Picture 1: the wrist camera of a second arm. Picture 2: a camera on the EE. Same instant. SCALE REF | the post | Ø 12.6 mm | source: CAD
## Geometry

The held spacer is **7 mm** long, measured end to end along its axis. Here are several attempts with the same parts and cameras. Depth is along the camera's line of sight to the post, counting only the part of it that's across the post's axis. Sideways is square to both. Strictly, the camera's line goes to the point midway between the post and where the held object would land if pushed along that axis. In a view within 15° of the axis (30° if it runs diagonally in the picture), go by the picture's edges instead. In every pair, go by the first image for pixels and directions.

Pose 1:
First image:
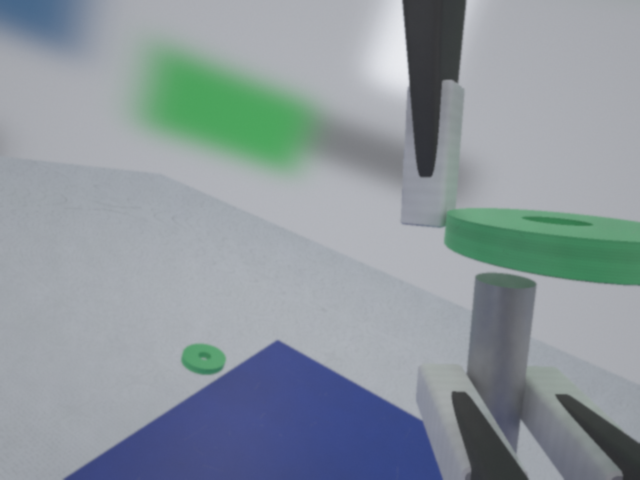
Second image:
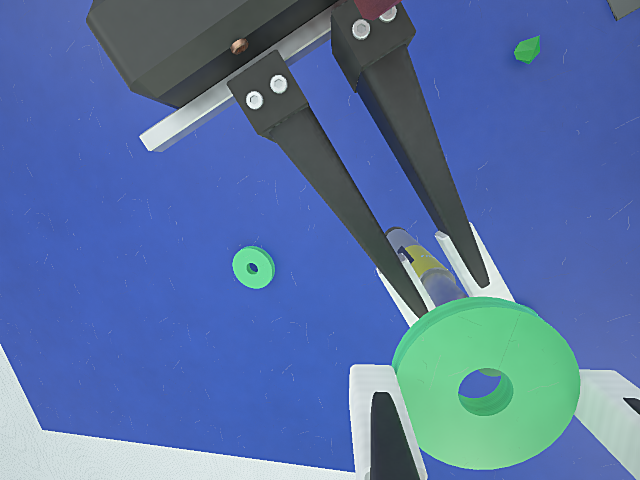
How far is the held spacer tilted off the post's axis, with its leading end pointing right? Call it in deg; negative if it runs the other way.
-2

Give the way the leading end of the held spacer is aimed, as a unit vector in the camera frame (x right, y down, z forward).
[-0.04, 0.98, 0.20]

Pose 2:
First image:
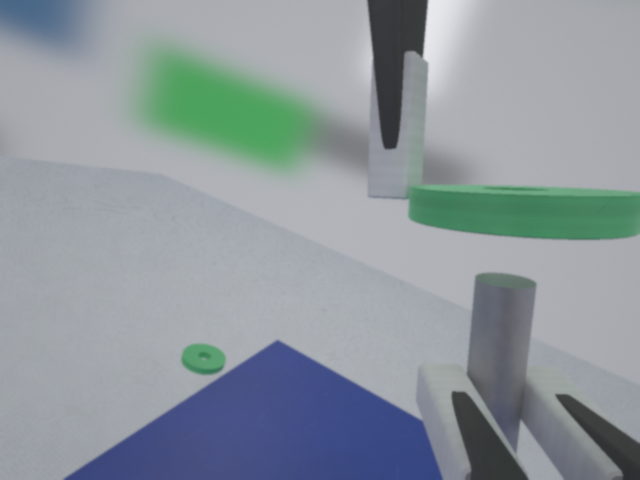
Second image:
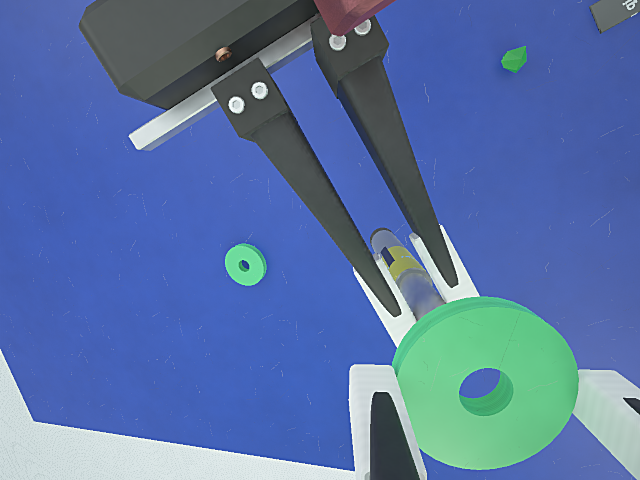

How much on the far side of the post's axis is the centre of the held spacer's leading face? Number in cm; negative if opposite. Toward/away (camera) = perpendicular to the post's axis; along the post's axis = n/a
0.00

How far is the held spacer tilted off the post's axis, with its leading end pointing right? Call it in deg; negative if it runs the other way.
0

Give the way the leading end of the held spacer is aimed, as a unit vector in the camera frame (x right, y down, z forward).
[-0.01, 0.98, 0.18]

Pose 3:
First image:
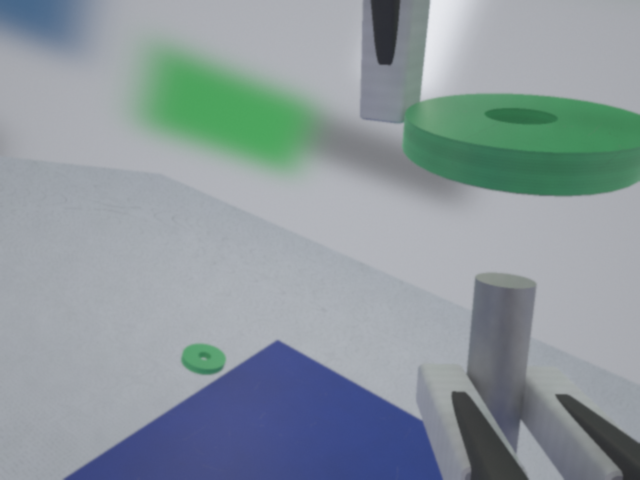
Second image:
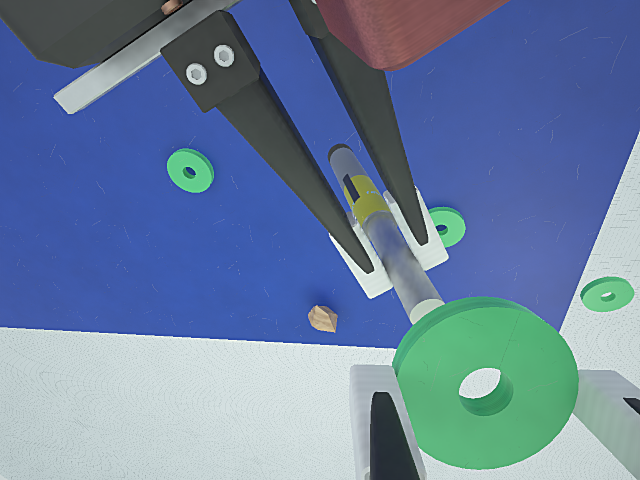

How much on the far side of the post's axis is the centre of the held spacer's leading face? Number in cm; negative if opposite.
-0.36

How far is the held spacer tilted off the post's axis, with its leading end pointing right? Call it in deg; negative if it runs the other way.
-7

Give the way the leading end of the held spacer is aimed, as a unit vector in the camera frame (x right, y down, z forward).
[0.03, 0.85, 0.52]

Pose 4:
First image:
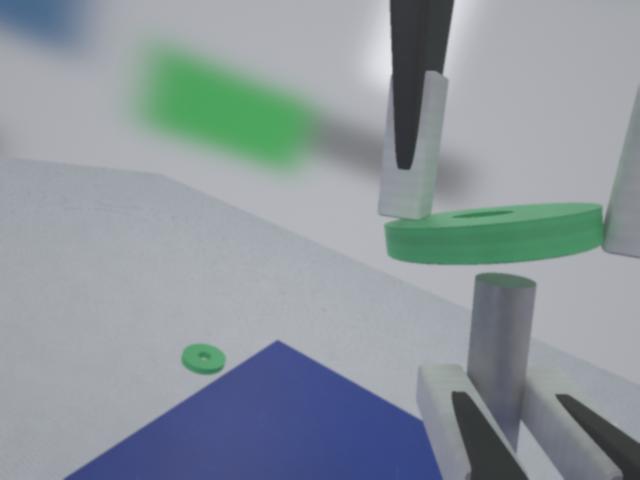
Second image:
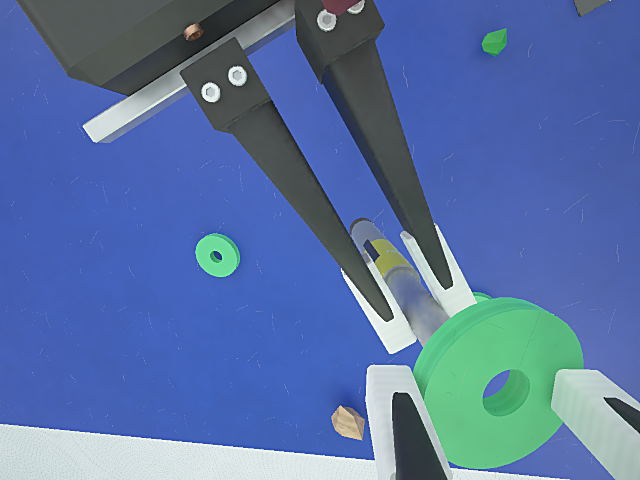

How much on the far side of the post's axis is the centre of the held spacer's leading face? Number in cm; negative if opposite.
0.07

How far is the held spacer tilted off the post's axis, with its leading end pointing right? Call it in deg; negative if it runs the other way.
9

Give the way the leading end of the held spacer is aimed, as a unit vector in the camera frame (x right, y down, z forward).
[0.12, 0.99, 0.10]
